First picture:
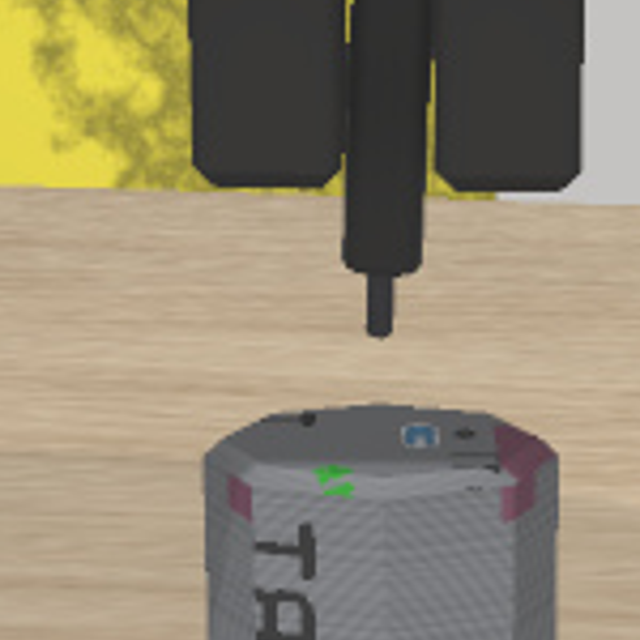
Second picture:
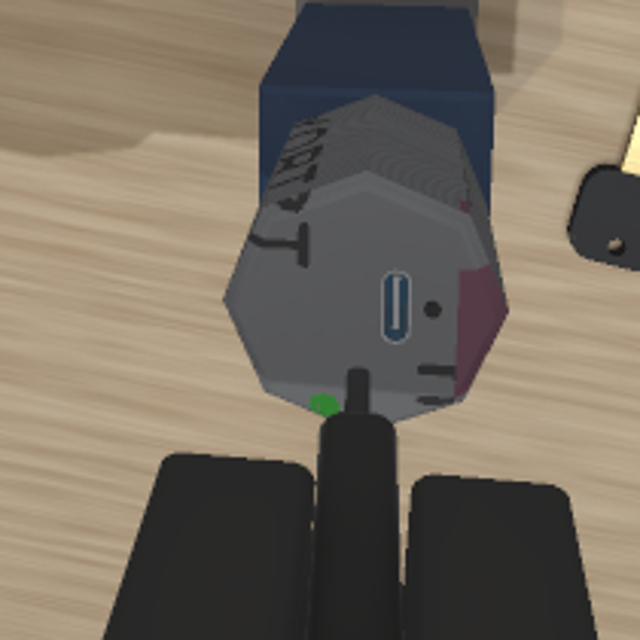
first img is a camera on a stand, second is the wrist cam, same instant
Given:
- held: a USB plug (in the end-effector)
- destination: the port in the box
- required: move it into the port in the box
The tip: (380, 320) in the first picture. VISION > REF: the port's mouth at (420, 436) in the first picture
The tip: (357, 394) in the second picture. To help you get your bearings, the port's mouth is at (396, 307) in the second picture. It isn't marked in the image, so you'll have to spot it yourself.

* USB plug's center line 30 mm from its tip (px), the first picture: (392, 11)
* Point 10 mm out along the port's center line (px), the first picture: (419, 333)
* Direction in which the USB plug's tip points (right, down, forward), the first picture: [-0.09, 0.86, 0.51]
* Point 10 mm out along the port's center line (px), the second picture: (394, 357)
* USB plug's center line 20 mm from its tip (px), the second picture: (354, 590)
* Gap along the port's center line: 1.18 cm
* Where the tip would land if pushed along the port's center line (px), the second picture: (363, 330)
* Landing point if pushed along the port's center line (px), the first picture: (381, 444)

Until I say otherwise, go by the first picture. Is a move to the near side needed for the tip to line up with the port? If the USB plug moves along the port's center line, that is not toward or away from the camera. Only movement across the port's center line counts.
No

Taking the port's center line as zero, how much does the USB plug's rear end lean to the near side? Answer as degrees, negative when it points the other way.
+13

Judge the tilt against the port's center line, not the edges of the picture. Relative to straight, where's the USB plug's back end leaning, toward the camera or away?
It's leaning toward the camera.

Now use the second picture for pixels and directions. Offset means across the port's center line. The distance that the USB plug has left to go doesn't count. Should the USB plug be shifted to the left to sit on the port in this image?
No

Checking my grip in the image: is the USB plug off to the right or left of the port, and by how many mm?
Left, 3.7 mm
